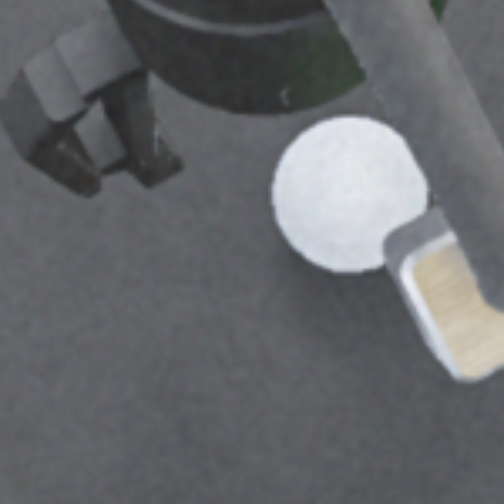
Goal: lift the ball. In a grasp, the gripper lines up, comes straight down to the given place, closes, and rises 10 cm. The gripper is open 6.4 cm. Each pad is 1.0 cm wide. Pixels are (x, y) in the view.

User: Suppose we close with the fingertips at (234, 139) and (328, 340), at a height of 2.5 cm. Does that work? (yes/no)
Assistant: no
